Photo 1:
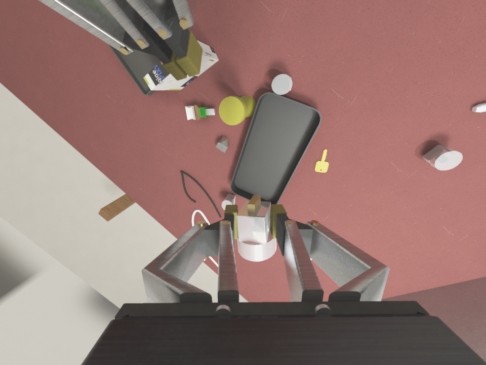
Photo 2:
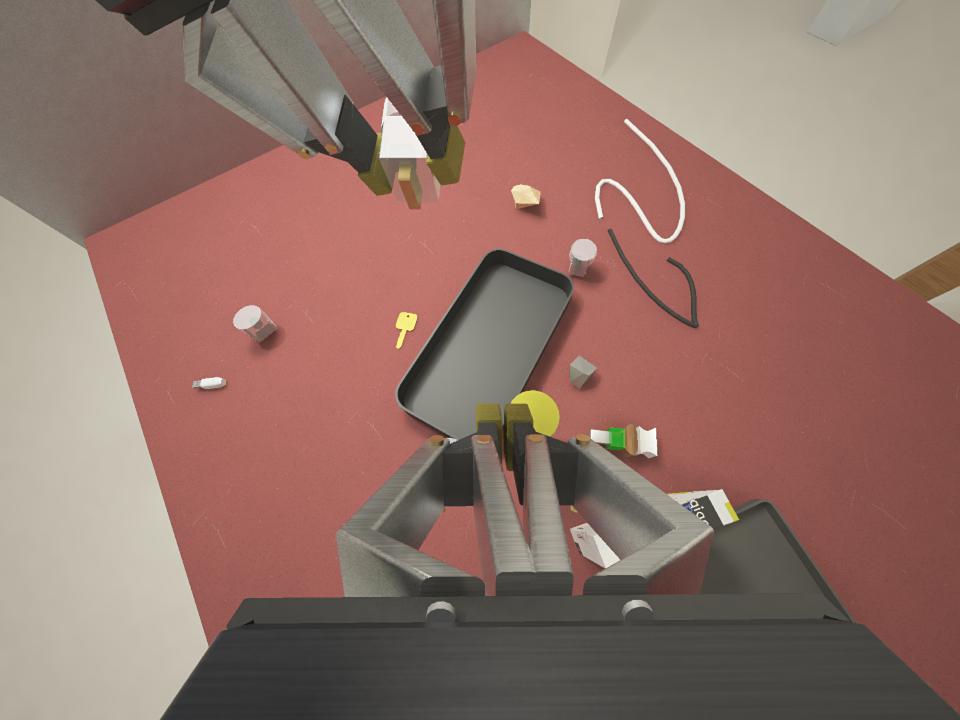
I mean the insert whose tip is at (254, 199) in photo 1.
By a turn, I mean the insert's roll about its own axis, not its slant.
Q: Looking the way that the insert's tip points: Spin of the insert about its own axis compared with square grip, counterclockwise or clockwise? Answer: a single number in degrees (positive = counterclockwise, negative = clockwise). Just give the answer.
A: 18
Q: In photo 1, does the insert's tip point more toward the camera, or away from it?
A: Toward
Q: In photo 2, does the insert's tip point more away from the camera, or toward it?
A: Toward
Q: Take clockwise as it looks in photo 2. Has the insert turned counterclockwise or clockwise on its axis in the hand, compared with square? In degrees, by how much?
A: Clockwise, 18°
